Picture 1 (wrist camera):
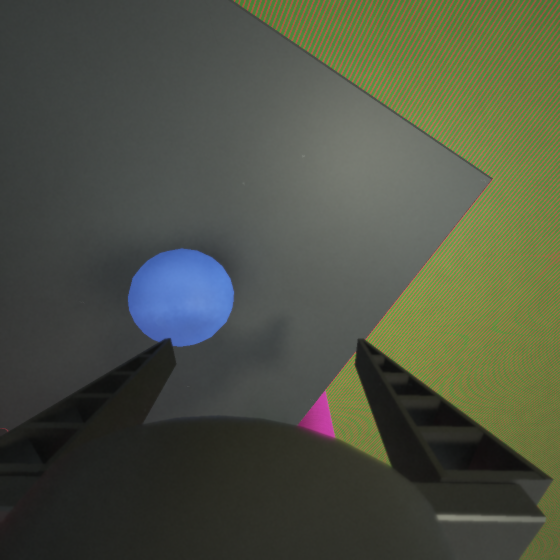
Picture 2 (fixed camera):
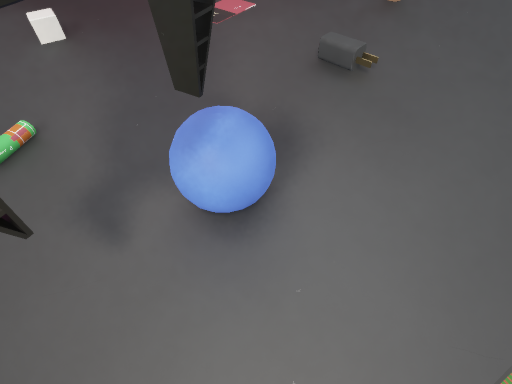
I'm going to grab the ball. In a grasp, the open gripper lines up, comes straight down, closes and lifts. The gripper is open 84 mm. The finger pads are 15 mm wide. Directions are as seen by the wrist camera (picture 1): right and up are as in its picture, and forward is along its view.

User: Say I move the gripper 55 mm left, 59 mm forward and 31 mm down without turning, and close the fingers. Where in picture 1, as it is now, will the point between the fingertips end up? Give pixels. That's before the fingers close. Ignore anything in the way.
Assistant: (193, 368)

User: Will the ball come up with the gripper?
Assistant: No.
